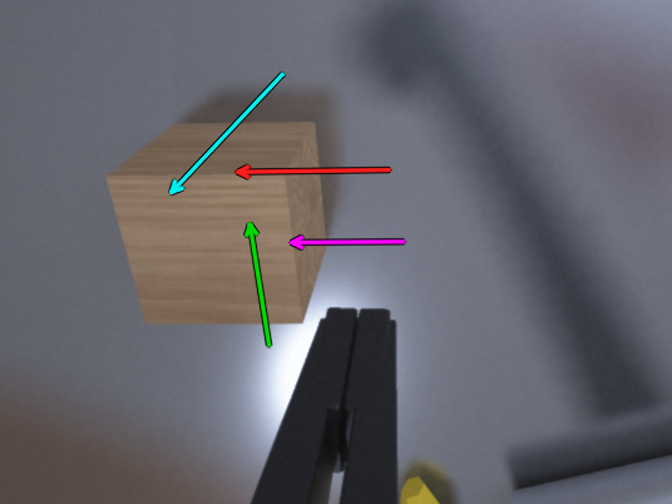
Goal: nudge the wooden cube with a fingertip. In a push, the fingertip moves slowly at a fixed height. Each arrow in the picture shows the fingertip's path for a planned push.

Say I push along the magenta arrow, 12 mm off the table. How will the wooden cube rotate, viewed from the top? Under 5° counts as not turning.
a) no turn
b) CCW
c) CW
c
